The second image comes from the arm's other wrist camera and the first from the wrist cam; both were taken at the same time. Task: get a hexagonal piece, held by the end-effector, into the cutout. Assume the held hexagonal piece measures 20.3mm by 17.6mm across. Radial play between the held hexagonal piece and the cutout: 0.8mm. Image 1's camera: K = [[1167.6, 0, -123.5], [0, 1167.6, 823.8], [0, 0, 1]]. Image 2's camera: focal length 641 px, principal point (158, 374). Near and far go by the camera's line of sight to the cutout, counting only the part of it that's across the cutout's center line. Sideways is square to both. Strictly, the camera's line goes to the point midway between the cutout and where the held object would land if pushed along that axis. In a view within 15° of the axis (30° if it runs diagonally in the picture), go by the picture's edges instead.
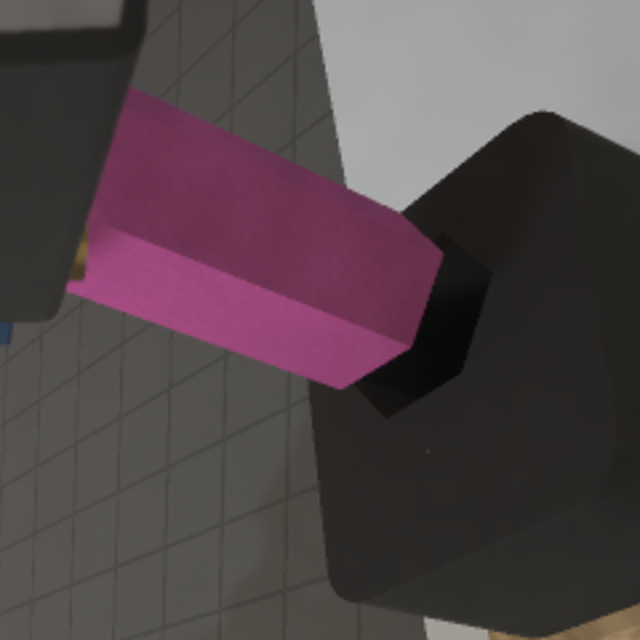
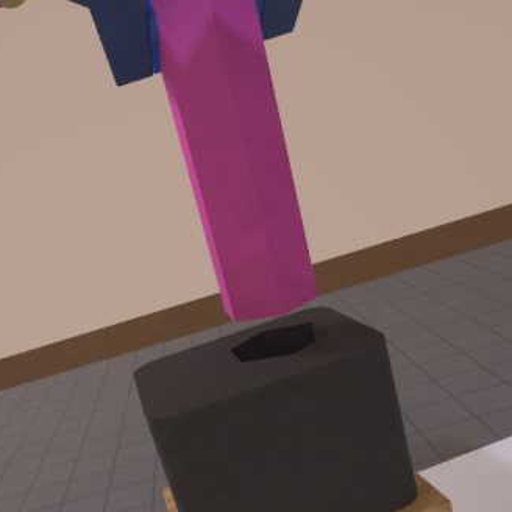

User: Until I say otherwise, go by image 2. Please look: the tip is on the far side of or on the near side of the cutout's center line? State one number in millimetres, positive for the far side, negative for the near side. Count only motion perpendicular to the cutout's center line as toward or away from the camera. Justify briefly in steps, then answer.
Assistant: Image 2: tip at (270, 304), cutout at (277, 341)
Image 1: tip at (369, 302), cutout at (414, 327)
Let g be the gap along the axis, d the offset away from image 2's camera, and s the offset to the right in image 2
s ≈ 0.5 mm
In image 2 it looks 7.9 mm out along the axis: 0.95 g + 0.3 d = 7.9
In image 1 it looks -0.9 mm across the axis (down is positive): 0.54 d - 0.84 s = -0.9
Solving: g = 8.6 mm, d = -0.9 mm
Answer: -0.9
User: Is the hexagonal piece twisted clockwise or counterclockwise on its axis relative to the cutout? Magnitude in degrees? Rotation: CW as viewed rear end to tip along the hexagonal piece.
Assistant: 2 degrees clockwise
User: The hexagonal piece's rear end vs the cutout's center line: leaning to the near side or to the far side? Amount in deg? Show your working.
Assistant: If it were straight, the hexagonal piece would be seen about 76° from end-on
It's seen about 74° from end-on
Its rear end leans 76 - 74 = 2° to the near side, so its tip points to the far side
Answer: 2 degrees to the near side
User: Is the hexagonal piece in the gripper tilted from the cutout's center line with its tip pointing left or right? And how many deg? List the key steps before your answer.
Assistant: Tip at (270, 304)
50 mm back along its center line: (208, 48)
If it were straight, that would be at (203, 51)
The difference has a component of 5.9 px right
At about 5.54 px/mm, that's 5.9 / 5.54 = 1.1 mm
Its rear end leans asin(1.1 / 50) = 1° that way, so its tip points left
Answer: 1 degree left
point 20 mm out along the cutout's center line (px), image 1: (292, 285)
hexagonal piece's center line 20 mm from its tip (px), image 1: (245, 251)
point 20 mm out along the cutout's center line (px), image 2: (253, 251)
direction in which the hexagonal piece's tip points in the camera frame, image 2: [0.28, 0.90, 0.33]
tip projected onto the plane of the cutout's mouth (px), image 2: (280, 342)
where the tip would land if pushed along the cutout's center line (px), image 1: (420, 320)
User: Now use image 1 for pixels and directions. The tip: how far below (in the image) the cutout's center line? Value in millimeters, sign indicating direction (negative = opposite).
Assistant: -0.9
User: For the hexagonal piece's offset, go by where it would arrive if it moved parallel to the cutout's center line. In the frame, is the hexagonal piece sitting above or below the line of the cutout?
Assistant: Above
